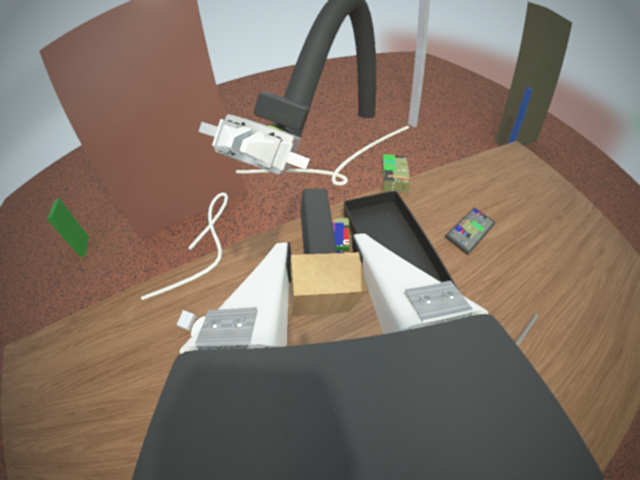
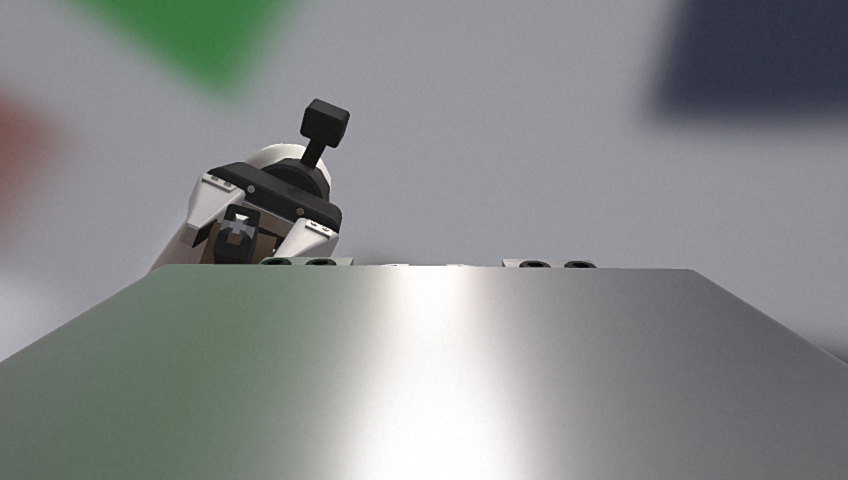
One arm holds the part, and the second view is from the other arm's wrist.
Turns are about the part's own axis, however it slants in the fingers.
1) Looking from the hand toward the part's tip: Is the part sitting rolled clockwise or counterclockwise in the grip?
Clockwise
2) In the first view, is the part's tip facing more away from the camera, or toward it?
Away
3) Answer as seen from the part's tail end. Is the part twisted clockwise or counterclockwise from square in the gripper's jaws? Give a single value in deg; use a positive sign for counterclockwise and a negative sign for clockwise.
-10
